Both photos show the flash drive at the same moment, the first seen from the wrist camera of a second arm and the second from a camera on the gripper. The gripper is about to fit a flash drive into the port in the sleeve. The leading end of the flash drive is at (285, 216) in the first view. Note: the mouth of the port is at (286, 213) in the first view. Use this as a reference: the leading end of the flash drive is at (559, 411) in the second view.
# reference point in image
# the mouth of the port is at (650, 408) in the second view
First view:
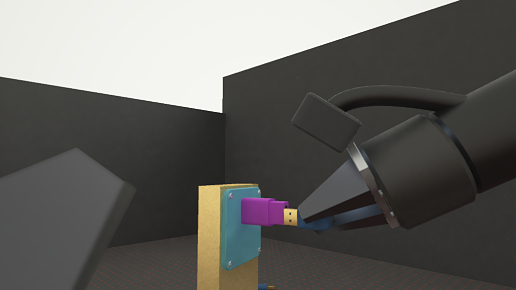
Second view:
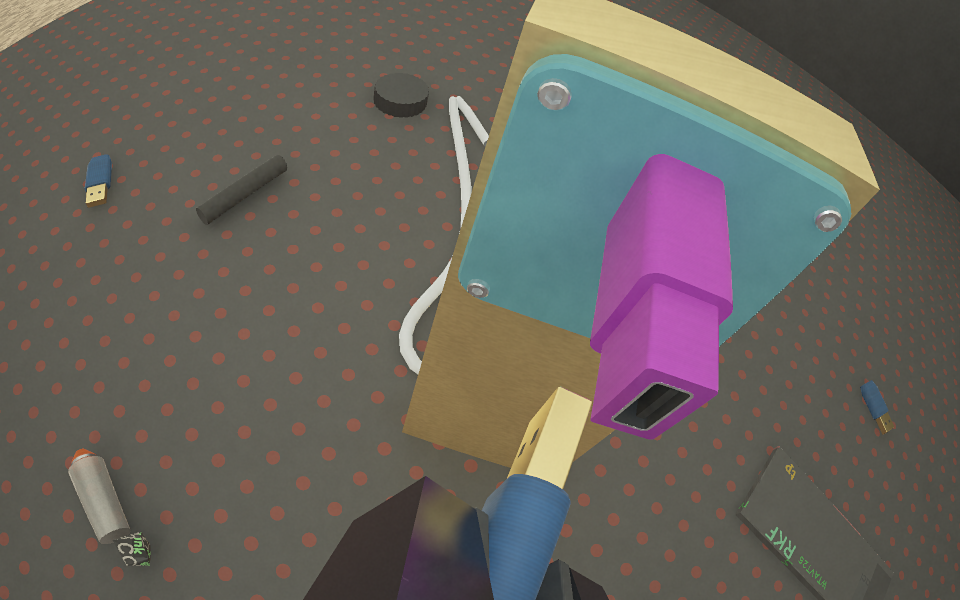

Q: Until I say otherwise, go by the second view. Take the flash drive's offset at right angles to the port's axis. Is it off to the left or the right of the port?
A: left
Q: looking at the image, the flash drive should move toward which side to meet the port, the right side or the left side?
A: the right side
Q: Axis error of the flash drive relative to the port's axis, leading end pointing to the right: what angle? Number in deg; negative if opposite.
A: +7
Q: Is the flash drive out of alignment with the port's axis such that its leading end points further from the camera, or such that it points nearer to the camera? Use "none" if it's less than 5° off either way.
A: none
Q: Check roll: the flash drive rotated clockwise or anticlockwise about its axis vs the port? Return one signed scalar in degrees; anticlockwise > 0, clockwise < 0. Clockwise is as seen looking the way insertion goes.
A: +1
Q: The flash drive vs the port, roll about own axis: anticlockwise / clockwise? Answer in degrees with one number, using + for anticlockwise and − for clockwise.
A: +1
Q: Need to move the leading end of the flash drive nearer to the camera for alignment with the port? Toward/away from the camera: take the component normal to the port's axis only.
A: No
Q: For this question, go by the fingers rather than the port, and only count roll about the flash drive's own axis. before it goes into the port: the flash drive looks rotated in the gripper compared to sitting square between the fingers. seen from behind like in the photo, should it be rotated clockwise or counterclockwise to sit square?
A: clockwise
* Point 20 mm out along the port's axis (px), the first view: (309, 214)
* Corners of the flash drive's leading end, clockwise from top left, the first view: (283, 208), (286, 208), (286, 223), (283, 224)
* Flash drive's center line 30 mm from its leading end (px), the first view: (321, 219)
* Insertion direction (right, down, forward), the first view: [-0.89, 0.03, 0.45]
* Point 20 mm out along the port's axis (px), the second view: (629, 556)
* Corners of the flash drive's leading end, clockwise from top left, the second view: (559, 384), (593, 400), (559, 434), (529, 421)
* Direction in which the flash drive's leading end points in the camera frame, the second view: [0.37, -0.73, 0.57]
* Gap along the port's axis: 4.0 mm
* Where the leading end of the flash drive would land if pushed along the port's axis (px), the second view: (565, 384)
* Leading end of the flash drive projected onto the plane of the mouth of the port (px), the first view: (280, 216)
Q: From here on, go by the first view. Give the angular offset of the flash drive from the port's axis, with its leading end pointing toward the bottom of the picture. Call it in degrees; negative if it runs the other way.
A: -1
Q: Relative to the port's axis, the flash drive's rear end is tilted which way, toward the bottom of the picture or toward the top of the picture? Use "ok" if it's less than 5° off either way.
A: ok
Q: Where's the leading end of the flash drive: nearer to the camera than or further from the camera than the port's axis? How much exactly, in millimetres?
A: Nearer, 11.7 mm
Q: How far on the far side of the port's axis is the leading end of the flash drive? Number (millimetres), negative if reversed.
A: -11.7
